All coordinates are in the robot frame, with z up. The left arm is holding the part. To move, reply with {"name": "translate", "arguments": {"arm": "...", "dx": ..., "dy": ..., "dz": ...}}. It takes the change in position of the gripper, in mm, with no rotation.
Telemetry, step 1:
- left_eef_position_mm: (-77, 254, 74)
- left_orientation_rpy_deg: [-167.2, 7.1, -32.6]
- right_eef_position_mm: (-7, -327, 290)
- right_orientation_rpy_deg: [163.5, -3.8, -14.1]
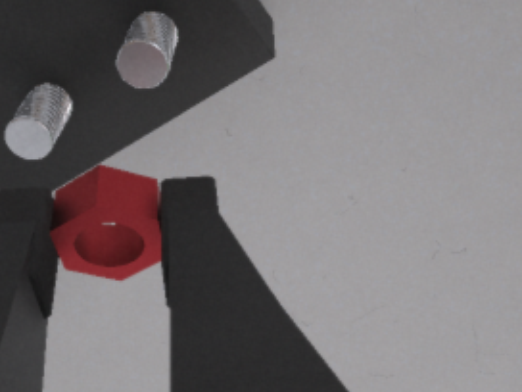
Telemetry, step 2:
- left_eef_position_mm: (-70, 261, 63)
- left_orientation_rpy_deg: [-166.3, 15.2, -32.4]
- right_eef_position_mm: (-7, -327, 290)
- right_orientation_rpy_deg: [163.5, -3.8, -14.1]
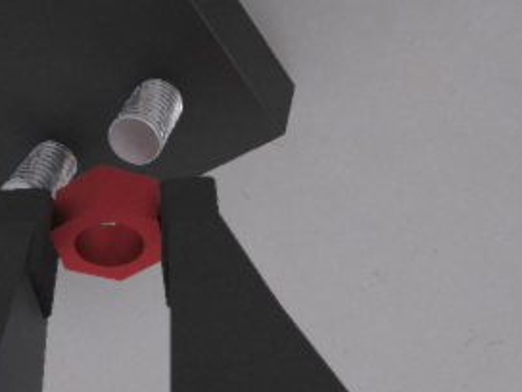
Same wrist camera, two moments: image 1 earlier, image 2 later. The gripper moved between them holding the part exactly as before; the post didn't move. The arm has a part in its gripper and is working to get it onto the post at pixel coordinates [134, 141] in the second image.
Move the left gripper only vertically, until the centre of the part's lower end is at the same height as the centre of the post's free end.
{"name": "translate", "arguments": {"arm": "left", "dx": 0, "dy": 0, "dz": -12}}
